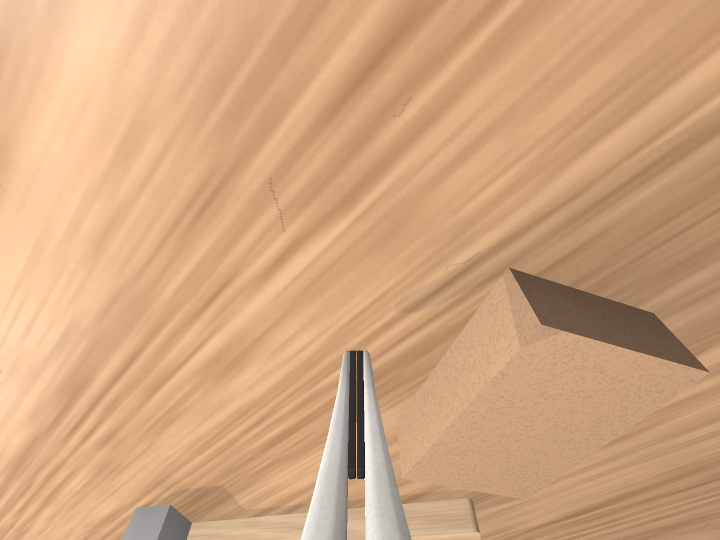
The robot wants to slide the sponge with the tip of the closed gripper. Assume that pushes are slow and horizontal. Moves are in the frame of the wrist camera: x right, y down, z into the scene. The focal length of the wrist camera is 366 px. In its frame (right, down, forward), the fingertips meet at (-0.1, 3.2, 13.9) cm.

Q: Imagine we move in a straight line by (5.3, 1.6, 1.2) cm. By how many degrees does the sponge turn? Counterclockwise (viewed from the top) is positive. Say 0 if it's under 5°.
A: 0
